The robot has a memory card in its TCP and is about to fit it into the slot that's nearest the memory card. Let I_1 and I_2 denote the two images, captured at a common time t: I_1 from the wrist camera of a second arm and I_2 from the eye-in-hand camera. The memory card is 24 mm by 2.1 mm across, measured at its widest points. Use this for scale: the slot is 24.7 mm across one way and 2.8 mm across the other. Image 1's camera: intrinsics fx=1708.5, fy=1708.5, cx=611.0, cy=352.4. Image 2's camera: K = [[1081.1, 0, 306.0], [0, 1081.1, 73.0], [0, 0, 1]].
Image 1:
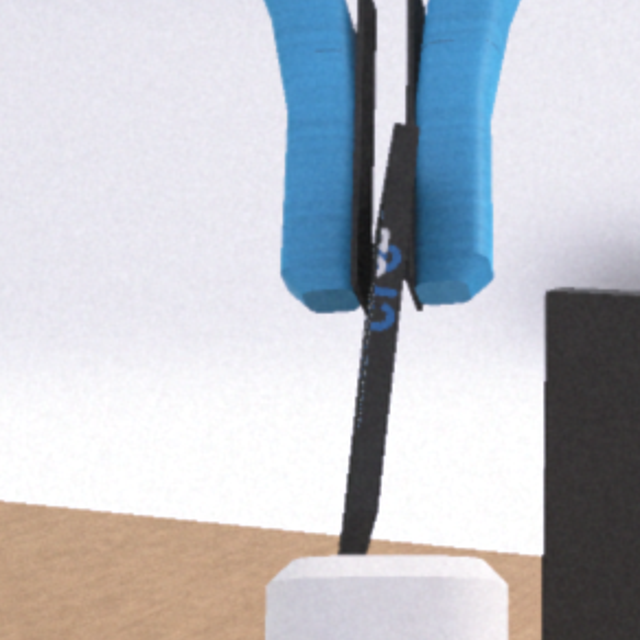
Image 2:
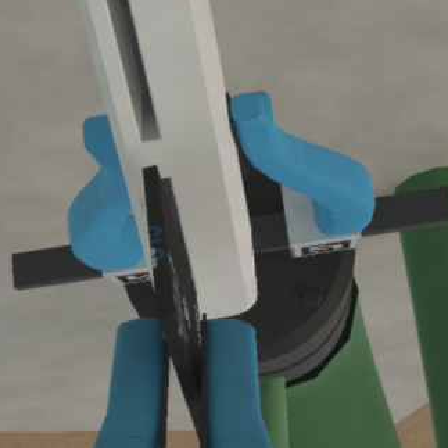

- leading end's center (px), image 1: (355, 548)
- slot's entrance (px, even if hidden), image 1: (350, 588)
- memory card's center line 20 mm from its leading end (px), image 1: (380, 315)
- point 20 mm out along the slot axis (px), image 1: (355, 334)
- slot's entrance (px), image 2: (174, 241)
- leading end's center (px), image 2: (169, 231)
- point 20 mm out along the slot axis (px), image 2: (176, 341)
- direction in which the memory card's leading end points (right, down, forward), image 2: [-0.19, -0.47, 0.86]
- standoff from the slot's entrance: 4 mm
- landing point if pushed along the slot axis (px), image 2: (169, 213)
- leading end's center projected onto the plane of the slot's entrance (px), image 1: (354, 596)

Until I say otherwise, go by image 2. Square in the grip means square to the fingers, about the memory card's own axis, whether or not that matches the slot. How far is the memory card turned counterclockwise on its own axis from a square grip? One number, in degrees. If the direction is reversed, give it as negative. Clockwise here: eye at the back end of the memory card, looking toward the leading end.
+15

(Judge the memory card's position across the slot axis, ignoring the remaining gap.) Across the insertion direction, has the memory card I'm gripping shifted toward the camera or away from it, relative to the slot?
It has shifted toward the camera.

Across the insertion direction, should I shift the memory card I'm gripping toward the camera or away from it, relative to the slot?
I should shift it away from the camera.

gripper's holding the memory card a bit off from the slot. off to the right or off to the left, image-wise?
to the left

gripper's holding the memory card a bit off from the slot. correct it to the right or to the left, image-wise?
to the right

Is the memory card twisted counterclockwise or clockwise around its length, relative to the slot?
counterclockwise

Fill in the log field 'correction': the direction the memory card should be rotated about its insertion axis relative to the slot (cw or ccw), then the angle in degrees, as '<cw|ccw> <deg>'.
cw 4

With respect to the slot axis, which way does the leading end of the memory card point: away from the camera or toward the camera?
away

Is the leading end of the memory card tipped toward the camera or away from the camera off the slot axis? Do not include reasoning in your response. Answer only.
away

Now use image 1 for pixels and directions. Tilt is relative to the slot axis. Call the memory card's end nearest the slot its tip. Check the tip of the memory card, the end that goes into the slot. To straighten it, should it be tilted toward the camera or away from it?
Away from it

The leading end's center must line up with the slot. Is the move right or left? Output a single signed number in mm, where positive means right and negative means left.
0
